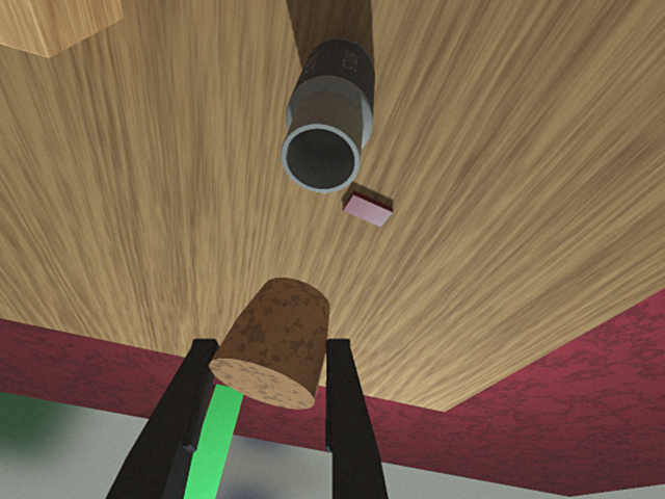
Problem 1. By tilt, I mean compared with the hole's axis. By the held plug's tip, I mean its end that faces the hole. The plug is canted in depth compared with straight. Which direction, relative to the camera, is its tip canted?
Toward the camera
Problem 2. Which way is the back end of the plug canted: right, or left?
It's canted left.
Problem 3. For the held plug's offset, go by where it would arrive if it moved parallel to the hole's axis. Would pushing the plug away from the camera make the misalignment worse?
Yes
